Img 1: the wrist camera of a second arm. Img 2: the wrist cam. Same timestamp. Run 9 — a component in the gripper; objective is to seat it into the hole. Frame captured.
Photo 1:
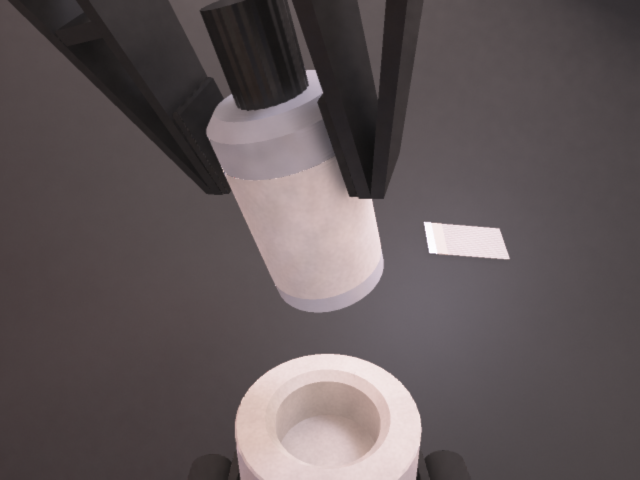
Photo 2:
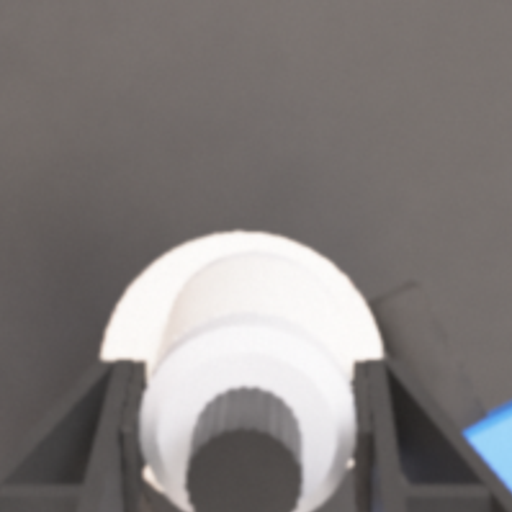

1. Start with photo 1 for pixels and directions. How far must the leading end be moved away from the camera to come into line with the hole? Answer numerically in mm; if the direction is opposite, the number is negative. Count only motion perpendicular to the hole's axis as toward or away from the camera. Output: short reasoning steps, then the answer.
Leading end at [331, 276], hole at [327, 411]
Gap along the axis ≈ 31.8 mm
Pushed straight in, it lands at [331, 400]
Its miss has a component of 11.3 px away from the camera
Scale that way ≈ 3.44 px/mm
Offset = 11.3 / 3.44 = 3.3 mm
Answer: -3.3
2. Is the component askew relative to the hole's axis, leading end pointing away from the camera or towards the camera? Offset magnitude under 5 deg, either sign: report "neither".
away
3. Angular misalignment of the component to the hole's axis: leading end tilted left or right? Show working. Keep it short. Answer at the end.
Leading end at [331, 276]
30 mm back along its center line: [286, 137]
If it were straight, that would be at [331, 117]
The difference has a component of 42.3 px left
At about 6.27 px/mm, that's 42.3 / 6.27 = 6.7 mm
Its tail end leans asin(6.7 / 30) = 13° that way, so its leading end points right
Answer: right
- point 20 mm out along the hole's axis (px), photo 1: [327, 336]
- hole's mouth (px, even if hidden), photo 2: [243, 373]
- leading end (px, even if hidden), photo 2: [254, 331]
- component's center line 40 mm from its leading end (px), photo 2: [246, 449]
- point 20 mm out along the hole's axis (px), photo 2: [252, 365]
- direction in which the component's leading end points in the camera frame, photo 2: [0.00, -0.25, 0.97]
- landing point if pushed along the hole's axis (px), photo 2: [239, 349]
